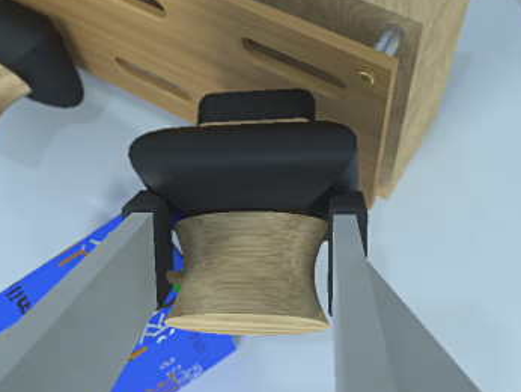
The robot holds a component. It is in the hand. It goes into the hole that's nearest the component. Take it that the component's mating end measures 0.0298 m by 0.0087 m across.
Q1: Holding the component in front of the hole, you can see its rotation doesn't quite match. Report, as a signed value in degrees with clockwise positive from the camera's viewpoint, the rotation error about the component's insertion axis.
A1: -4 degrees
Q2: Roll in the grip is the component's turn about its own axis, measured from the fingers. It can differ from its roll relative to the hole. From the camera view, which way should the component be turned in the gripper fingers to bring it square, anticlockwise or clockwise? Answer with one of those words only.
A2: clockwise
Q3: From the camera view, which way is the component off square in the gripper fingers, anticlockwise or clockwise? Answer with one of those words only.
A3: anticlockwise
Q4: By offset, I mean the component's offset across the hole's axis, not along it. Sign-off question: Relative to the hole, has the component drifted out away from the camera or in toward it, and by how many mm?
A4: Out away from the camera, 7 mm
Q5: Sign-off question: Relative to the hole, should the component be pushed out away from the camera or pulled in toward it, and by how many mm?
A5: In toward the camera, 7 mm
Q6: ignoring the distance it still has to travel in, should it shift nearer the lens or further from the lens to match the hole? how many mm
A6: nearer the lens, 7 mm
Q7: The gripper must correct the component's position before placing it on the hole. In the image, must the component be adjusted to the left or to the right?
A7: To the right
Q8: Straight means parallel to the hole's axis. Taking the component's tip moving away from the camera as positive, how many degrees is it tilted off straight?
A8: 12°
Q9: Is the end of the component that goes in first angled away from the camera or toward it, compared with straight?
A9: away
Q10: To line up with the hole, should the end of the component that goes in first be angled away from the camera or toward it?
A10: toward
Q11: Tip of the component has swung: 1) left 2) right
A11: 1
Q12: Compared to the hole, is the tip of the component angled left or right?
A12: Left.
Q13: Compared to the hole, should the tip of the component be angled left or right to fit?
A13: Right.
